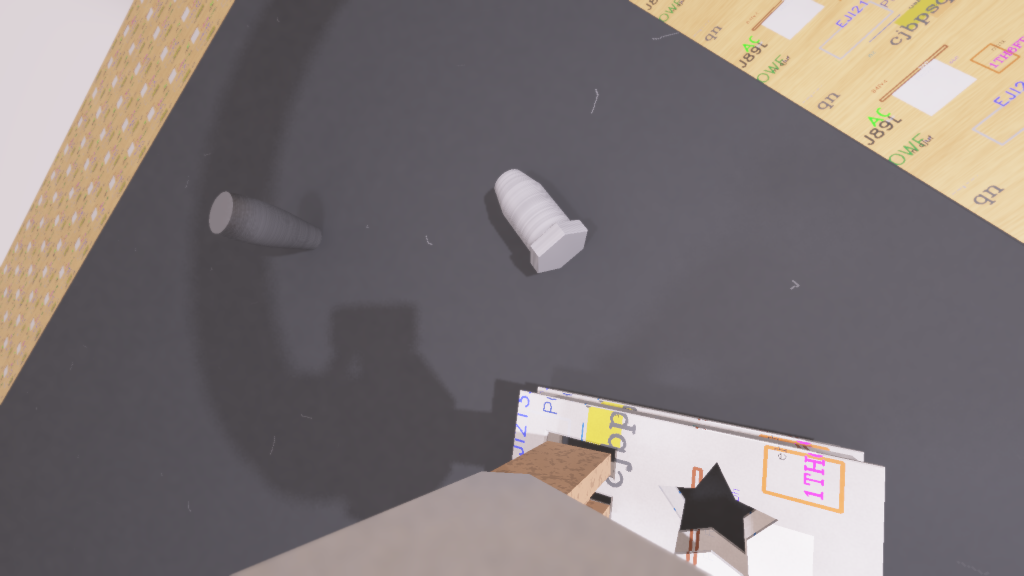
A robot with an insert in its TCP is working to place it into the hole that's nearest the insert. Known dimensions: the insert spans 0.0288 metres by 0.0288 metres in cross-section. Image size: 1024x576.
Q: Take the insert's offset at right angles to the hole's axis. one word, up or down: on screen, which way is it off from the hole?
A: up

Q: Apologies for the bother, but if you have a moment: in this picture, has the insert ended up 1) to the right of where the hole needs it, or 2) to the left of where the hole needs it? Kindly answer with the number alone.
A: 1

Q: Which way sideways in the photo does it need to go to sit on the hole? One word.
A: left

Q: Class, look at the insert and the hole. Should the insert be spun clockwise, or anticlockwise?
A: clockwise
